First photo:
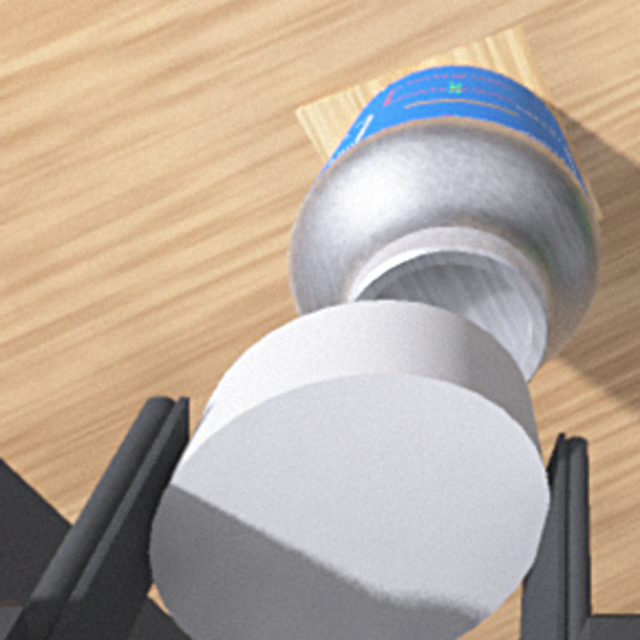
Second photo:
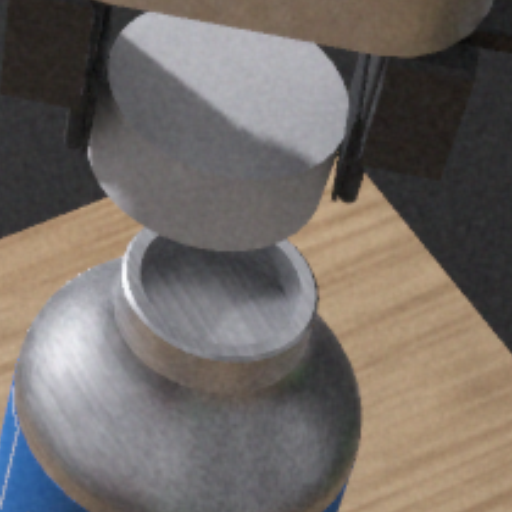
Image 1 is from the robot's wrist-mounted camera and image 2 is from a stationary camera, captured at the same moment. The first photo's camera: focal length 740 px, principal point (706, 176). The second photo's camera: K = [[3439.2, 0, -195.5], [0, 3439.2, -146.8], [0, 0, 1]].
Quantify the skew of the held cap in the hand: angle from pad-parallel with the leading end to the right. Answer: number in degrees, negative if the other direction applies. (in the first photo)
-5
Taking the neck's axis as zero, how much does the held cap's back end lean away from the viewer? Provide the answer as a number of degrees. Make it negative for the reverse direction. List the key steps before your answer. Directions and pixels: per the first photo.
Leading end at (378, 437)
10 mm back along its center line: (372, 485)
If it were straight, that would be at (368, 487)
The difference has a component of 1.2 px toward the viewer
At about 6.76 px/mm, that's 1.2 / 6.76 = 0.2 mm
Its back end leans asin(0.2 / 10) = 1° that way, so its leading end points away from the viewer
So: -1
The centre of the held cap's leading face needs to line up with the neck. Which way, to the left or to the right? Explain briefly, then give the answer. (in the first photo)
Leading end at (378, 437), neck at (448, 339)
Gap along the axis ≈ 29.1 mm
Pushed straight on, it lands at (399, 332)
Its miss has a component of 49.5 px to the left
Scale that way ≈ 6.06 px/mm
Offset = 49.5 / 6.06 = 8.2 mm
So: right
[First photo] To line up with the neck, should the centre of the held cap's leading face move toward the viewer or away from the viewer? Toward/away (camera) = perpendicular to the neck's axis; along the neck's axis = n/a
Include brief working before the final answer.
The first photo: leading end at (378, 437), neck at (448, 339)
The second photo: leading end at (204, 160), neck at (220, 281)
Let g be the gap along the axis, d the offset away from the first photo's camera, and s the offset to the right in the first photo
s ≈ -8.2 mm
In the first photo it looks 13.2 mm out along the axis: 0.49 g + 0.87 d + 0.05 s = 13.2
In the second photo it looks 19.1 mm out along the axis: 0.67 g - 0.73 d + 0.11 s = 19.1
Solving: g = 29.1 mm, d = -0.7 mm
So: away
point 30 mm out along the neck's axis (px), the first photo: (439, 446)
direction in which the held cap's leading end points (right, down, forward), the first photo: [-0.32, -0.29, 0.90]
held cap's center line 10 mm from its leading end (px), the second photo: (217, 121)
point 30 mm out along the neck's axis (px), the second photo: (252, 168)
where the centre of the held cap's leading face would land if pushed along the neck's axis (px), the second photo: (175, 270)
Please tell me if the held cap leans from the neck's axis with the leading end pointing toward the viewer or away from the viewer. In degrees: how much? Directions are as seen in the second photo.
1 degree toward
